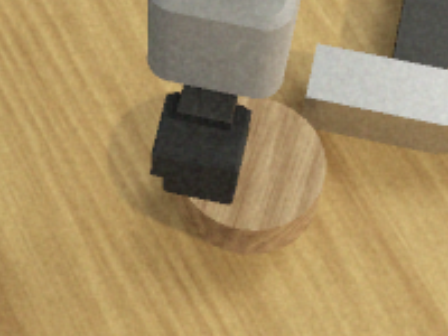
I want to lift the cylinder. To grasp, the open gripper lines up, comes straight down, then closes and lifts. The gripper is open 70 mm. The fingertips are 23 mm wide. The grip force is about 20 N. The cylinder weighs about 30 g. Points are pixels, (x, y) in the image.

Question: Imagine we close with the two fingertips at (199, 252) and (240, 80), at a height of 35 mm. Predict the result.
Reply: The fingers miss it, and close on air.
